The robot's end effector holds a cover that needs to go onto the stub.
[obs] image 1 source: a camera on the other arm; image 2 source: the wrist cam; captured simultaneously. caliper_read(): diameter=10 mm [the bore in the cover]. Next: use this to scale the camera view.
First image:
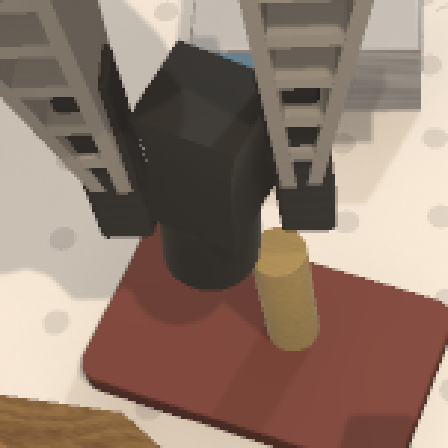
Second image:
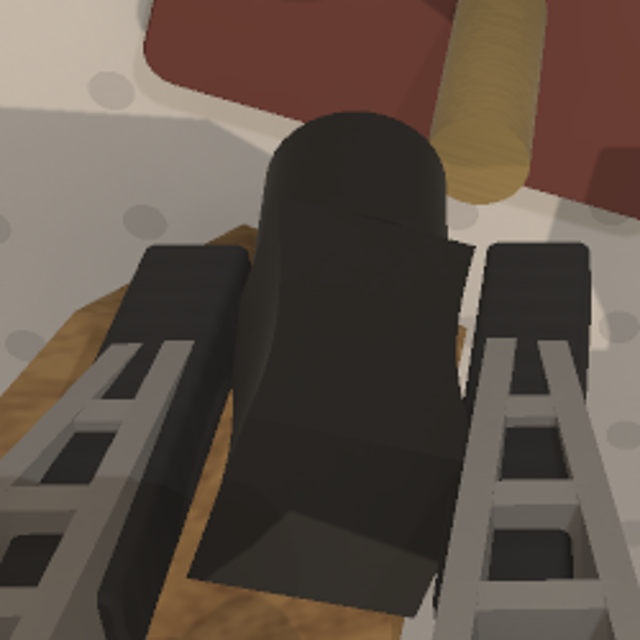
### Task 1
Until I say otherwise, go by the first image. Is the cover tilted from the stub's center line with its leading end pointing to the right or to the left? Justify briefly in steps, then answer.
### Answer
Leading end at (211, 249)
30 mm back along its center line: (207, 142)
If it were straight, that would be at (182, 146)
The difference has a component of 25.7 px to the right
At about 7.05 px/mm, that's 25.7 / 7.05 = 3.6 mm
Its back end leans asin(3.6 / 30) = 7° that way, so its leading end points to the left
So: Left

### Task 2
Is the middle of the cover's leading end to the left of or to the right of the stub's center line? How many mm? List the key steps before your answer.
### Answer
Leading end at (211, 249), stub at (277, 251)
Gap along the axis ≈ 2.4 mm
Pushed straight on, it lands at (213, 257)
Its miss has a component of 63.6 px to the left
Scale that way ≈ 6.23 px/mm
Offset = 63.6 / 6.23 = 10.2 mm
So: Left, 10.2 mm
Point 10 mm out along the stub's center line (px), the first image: (271, 220)
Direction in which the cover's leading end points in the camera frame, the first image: [-0.07, 0.54, 0.84]
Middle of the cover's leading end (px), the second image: (356, 185)
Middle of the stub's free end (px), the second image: (477, 162)
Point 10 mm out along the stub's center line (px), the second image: (466, 230)
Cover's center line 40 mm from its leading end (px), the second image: (335, 515)
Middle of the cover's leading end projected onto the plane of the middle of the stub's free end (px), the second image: (361, 169)

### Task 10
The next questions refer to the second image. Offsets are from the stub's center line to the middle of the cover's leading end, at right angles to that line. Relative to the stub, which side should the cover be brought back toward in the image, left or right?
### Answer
Right

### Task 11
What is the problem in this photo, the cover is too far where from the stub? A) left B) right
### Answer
A

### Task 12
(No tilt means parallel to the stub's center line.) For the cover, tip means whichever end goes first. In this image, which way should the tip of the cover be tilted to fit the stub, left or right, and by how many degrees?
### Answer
Right, 6 degrees

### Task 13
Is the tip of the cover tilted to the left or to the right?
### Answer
The tip is tilted to the left.
